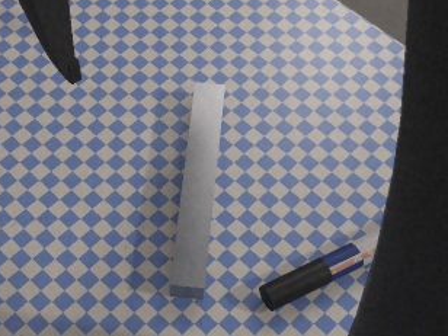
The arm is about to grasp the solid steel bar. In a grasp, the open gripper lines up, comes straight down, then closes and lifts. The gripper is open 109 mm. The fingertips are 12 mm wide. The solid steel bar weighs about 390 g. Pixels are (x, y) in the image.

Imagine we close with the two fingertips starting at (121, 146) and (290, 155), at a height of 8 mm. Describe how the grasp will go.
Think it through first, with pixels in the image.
Way in: clear.
The fingers overlap it by 9 mm from their tips.
Width at the pads: 20 mm
Once gripped, the pads press on it head-on.
Weight: about 390 g
Center of mass: (198, 184), 26 mm horizontally from the middle of where it's gripped
The pads can hold that.
Answer: It's held firmly, and lifts cleanly.
